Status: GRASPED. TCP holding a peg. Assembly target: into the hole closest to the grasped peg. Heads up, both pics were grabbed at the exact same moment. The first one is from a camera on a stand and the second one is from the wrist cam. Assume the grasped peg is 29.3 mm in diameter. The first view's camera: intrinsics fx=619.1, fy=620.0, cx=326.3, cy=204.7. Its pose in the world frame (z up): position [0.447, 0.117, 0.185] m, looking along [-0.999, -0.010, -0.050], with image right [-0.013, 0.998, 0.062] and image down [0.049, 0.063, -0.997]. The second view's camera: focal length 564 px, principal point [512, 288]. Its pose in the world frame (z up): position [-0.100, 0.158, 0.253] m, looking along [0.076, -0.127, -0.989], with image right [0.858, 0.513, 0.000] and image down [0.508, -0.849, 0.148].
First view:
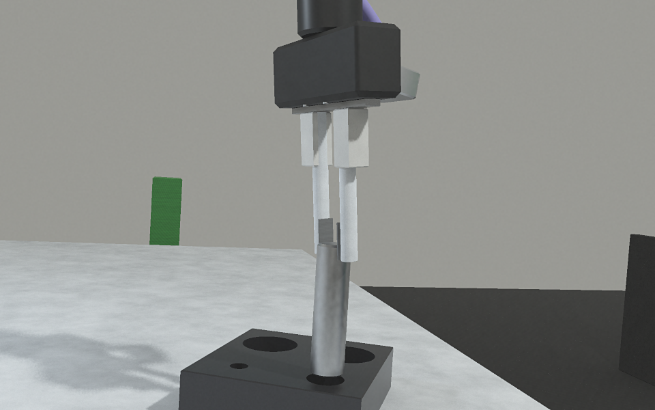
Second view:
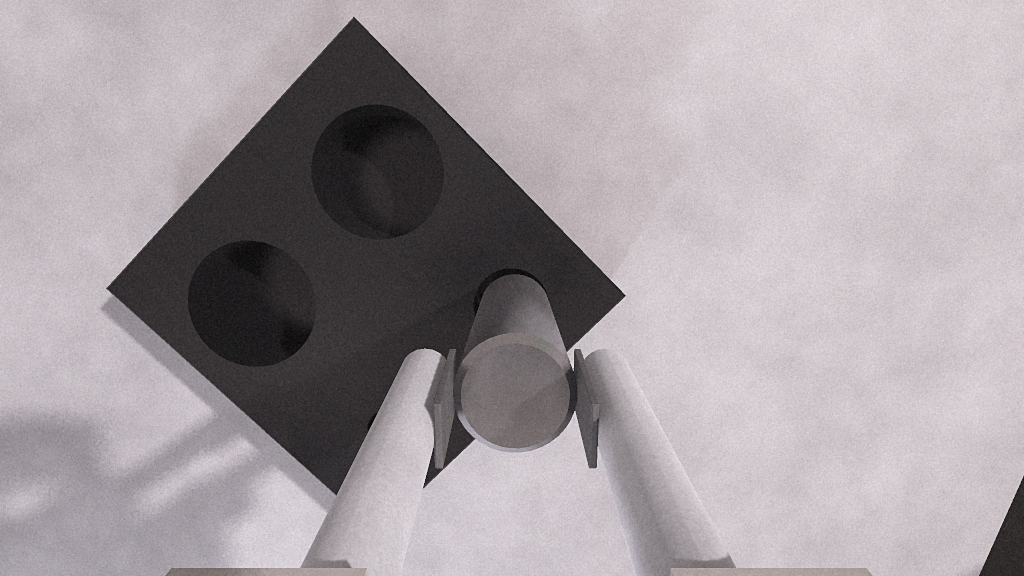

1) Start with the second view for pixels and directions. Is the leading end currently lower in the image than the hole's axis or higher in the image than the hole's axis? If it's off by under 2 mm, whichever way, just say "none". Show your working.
Leading end at [514, 307], hole at [511, 305]
Gap along the axis ≈ 5.5 mm
Pushed straight in, it lands at [514, 305]
Its miss has a component of 0.4 px toward the top of the picture
Scale that way ≈ 2.25 px/mm
Offset = 0.4 / 2.25 = 0.2 mm
Final answer: none
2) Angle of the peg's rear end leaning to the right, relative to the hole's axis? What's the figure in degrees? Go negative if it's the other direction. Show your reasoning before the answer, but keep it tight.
Leading end at [514, 307]
50 mm back along its center line: [514, 334]
If it were straight, that would be at [515, 334]
The difference has a component of 0.5 px to the left
At about 2.94 px/mm, that's 0.5 / 2.94 = 0.2 mm
Its rear end leans asin(0.2 / 50) = 0° that way
Final answer: 0
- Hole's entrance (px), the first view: [325, 379]
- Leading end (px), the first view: [326, 373]
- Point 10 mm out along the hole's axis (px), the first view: [326, 367]
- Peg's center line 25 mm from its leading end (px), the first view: [328, 344]
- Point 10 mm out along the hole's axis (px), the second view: [511, 310]
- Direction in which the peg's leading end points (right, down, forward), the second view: [0.00, -0.15, 0.99]
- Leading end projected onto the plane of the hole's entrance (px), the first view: [326, 379]
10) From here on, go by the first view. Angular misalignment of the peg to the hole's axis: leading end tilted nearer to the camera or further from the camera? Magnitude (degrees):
0°
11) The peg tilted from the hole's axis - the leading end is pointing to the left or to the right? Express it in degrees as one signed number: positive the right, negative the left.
0
